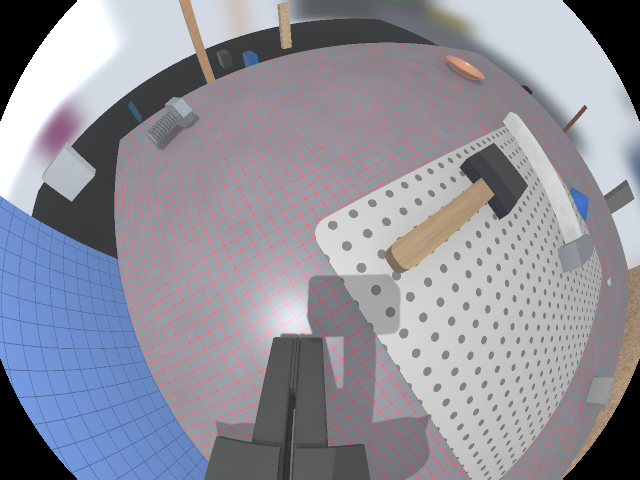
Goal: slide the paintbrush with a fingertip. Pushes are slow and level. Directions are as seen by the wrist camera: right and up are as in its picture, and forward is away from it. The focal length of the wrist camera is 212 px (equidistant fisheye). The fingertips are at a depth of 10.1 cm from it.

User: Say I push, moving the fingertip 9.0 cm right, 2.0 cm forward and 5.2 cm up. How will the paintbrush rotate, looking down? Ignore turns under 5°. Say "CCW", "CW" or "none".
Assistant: none

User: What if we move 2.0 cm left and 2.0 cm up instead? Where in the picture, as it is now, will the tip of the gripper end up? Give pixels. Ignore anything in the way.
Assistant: (258, 313)
